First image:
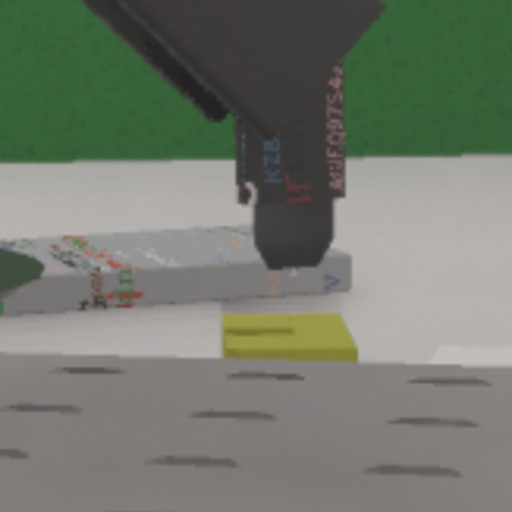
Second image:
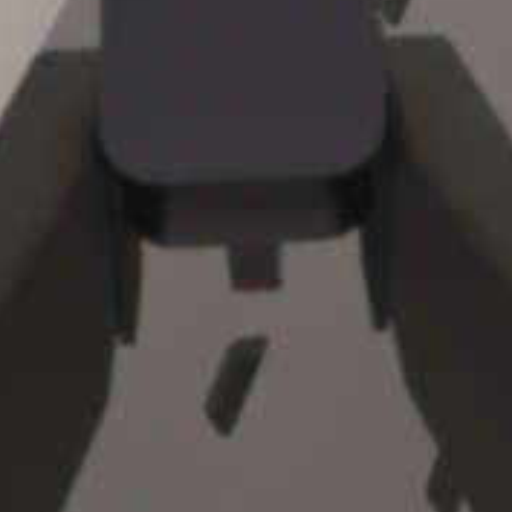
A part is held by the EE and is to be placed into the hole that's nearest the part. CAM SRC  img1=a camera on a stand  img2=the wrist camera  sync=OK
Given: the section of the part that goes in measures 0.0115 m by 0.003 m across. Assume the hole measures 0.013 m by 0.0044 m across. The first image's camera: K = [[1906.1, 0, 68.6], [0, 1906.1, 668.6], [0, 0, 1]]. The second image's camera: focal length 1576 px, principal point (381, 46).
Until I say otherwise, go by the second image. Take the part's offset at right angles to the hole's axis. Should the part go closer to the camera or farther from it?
Closer

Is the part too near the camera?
No

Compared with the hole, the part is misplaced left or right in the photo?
Right

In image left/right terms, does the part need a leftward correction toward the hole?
Yes

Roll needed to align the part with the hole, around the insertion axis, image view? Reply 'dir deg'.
cw 24

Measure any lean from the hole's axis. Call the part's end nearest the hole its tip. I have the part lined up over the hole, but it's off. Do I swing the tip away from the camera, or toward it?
Toward the camera.

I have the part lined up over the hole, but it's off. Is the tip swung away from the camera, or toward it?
Away from the camera.

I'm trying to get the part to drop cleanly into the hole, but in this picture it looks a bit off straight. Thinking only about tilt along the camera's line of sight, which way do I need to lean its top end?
Away from the camera
